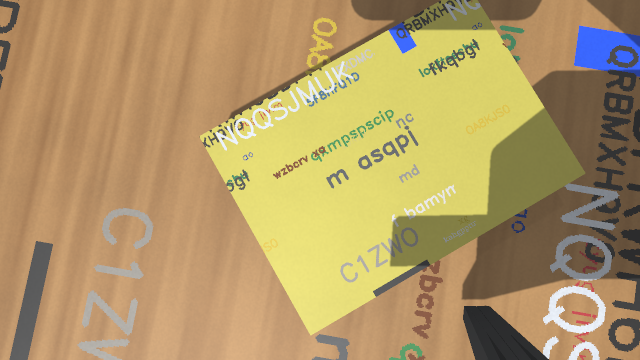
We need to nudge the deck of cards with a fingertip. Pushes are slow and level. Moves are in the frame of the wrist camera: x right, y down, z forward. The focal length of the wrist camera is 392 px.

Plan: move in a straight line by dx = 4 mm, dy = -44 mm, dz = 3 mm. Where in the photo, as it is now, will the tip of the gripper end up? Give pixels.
(487, 157)

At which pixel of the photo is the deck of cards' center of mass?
(386, 158)

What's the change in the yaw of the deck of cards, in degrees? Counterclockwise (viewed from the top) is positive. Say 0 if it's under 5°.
22
